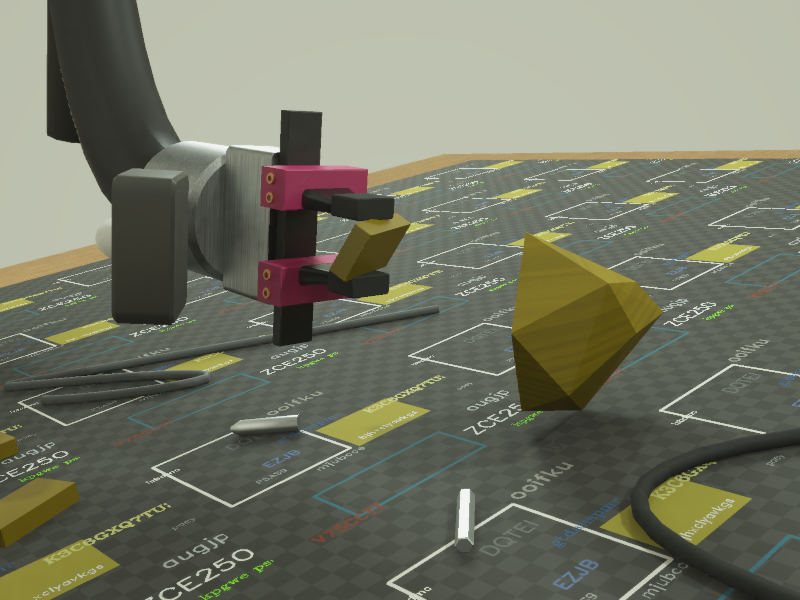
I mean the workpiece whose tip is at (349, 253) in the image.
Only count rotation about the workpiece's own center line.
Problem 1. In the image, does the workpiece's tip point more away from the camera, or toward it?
Toward

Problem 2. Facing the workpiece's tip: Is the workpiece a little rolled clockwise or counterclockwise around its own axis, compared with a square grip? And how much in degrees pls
28.3° clockwise

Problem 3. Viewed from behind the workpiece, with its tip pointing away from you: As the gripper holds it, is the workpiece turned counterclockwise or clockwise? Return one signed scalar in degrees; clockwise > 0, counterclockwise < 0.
-28.3
